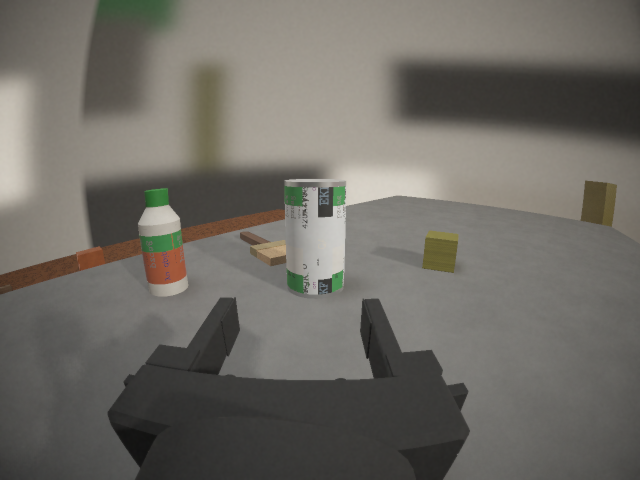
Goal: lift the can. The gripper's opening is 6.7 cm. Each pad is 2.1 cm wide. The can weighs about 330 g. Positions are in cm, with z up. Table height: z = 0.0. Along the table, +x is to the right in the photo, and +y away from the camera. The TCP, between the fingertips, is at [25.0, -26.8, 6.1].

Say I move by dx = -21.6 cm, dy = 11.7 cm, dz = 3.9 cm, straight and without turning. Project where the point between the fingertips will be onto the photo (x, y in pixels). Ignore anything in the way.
[109, 213]

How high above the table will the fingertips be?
10.0 cm

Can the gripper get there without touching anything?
Yes

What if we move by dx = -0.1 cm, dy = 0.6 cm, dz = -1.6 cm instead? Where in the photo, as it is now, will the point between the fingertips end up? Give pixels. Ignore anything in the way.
[297, 334]

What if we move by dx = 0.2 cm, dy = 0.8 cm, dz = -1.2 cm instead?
[303, 327]

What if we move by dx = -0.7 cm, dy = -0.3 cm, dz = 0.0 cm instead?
[284, 318]

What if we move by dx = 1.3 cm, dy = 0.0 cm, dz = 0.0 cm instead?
[322, 316]
